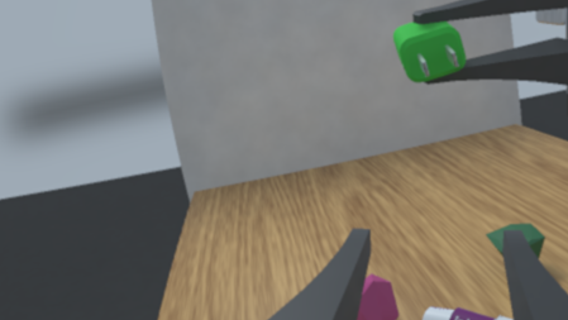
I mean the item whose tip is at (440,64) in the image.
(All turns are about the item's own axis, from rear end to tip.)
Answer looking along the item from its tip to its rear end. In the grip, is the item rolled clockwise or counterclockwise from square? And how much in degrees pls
12° counterclockwise
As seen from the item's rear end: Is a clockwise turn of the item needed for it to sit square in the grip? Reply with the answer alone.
no
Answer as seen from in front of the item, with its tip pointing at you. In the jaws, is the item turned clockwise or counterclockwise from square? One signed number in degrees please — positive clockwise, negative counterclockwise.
-12
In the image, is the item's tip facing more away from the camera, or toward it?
toward
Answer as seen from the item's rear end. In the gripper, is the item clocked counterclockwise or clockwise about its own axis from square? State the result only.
clockwise
